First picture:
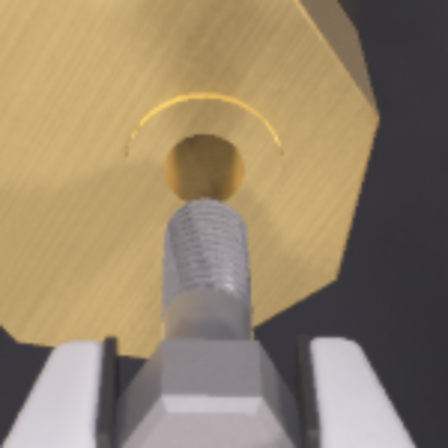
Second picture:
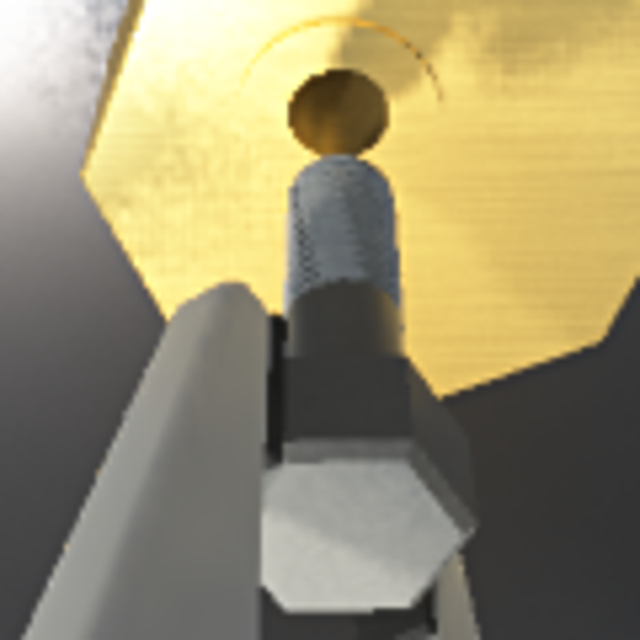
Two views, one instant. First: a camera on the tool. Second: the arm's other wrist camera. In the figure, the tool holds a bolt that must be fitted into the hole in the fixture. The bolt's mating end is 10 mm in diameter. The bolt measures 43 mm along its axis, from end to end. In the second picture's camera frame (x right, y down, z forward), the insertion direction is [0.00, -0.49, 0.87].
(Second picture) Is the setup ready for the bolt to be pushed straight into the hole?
Yes. It's lined up and straight, so guide it straight in.
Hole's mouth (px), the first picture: [204, 170]
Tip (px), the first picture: [206, 233]
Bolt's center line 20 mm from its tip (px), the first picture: [207, 330]
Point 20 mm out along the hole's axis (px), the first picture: [205, 253]
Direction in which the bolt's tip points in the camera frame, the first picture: [-0.05, -0.60, 0.80]
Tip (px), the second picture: [340, 198]
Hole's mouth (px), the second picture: [338, 114]
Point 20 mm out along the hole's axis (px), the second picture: [341, 225]
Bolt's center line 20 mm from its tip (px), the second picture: [343, 333]
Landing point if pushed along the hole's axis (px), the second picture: [338, 114]
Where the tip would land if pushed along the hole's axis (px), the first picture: [204, 170]
